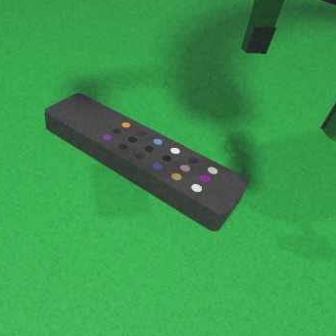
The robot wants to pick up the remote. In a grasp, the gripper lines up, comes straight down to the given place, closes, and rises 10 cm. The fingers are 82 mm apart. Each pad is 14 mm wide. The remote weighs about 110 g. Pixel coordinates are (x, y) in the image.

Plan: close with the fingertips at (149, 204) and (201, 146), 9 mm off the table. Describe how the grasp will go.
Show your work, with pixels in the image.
Way in: clear.
The fingers overlap it by 10 mm from their tips.
Width at the pads: 45 mm
Once gripped, the pads press on it head-on.
Weight: about 110 g
Center of mass: (135, 150), 40 mm horizontally from the middle of where it's gripped
The pads can hold that.
Answer: It's held firmly, and lifts cleanly.
